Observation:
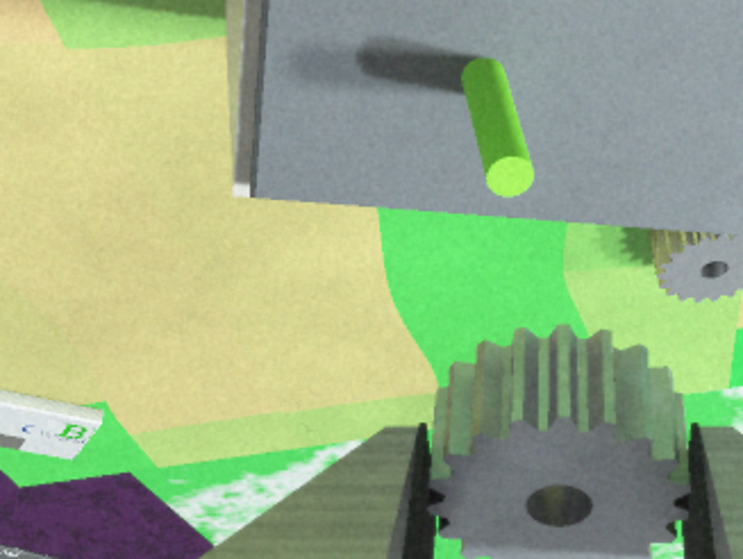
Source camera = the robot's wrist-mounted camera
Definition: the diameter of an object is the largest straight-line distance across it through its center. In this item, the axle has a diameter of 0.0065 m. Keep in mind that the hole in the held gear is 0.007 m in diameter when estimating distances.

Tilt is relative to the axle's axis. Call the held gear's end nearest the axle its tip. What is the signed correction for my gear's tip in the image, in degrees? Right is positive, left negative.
-11°
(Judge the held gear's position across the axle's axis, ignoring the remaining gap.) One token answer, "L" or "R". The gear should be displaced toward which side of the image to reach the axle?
R
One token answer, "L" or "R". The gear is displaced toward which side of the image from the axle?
L
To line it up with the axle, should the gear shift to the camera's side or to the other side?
the other side
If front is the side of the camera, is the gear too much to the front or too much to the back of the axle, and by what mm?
Too much to the front, 3.3 mm.
